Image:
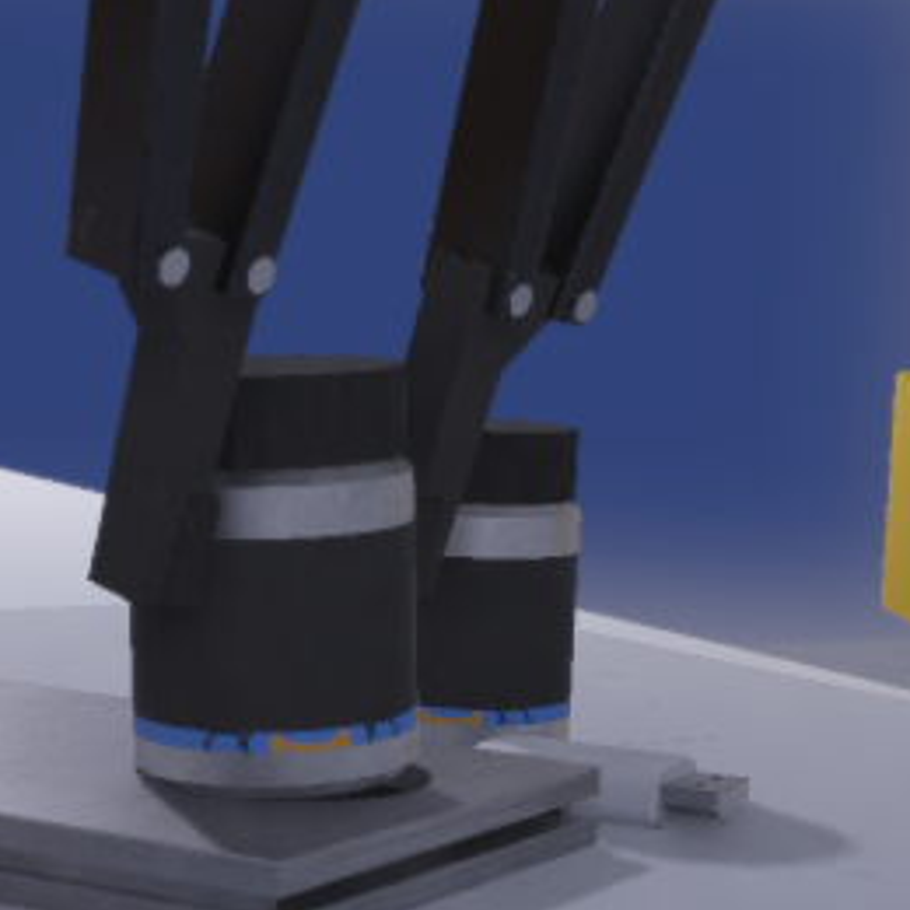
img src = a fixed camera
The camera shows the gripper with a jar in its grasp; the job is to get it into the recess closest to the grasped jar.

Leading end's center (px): [276, 769]
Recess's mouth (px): [284, 771]
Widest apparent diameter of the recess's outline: 298 px
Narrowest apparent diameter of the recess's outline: 56 px
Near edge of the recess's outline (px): [283, 800]
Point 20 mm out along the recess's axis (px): [289, 627]
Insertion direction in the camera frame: [-0.05, 0.99, 0.12]
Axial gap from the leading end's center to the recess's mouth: 1 mm
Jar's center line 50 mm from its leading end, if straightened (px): [291, 400]
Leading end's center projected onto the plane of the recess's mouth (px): [276, 779]
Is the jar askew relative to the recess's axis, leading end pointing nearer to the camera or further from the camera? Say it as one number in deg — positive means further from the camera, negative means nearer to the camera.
2.0
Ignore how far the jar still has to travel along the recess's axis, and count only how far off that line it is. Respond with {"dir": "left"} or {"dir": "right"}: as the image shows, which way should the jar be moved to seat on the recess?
{"dir": "right"}
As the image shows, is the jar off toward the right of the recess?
No
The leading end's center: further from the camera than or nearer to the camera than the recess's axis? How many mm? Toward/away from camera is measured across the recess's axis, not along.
Unclear from this view: somewhere between 9 mm nearer and 2 mm further. A closer look or another angle would help.
